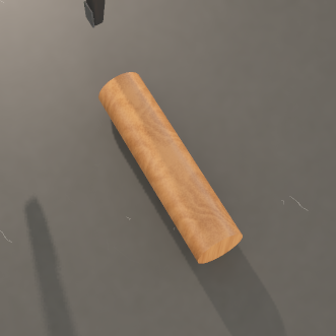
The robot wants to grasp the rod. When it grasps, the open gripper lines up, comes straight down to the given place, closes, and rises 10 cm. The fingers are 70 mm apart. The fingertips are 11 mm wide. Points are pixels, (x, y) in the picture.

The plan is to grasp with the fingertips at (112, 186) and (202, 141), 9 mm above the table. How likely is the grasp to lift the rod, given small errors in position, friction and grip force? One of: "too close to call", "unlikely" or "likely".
likely
